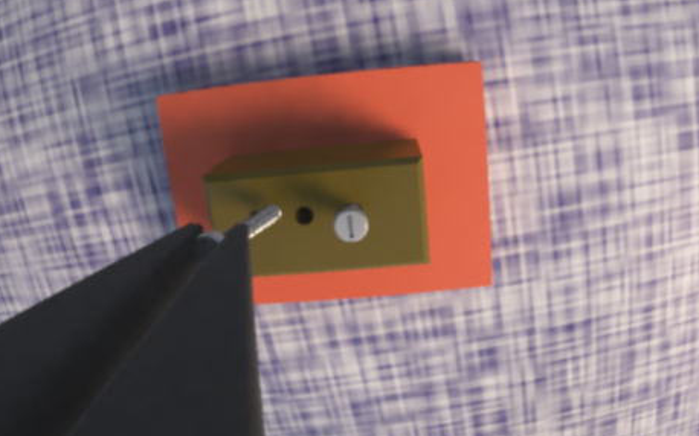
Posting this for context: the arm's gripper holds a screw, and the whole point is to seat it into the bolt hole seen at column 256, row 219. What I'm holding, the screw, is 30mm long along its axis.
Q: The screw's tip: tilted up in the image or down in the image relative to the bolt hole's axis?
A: down

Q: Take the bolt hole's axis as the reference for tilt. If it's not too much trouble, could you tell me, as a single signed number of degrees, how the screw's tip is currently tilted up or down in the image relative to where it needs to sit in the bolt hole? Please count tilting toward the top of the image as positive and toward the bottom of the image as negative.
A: -2°
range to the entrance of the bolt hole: 13.6 cm

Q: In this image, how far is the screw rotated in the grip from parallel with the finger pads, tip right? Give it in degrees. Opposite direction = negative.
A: 13
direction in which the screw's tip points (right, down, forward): [0.23, -0.21, 0.95]

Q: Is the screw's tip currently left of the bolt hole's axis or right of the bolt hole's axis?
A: right
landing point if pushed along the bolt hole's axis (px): [275, 208]
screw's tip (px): [273, 212]
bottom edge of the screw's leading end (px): [273, 220]
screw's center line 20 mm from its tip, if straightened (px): [255, 241]
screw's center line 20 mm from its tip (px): [233, 237]

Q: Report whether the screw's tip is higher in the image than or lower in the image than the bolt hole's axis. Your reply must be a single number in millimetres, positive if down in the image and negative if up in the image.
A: -3

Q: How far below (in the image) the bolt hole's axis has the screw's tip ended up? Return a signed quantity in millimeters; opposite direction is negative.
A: -3

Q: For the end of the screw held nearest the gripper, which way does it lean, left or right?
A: left
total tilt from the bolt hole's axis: 14°
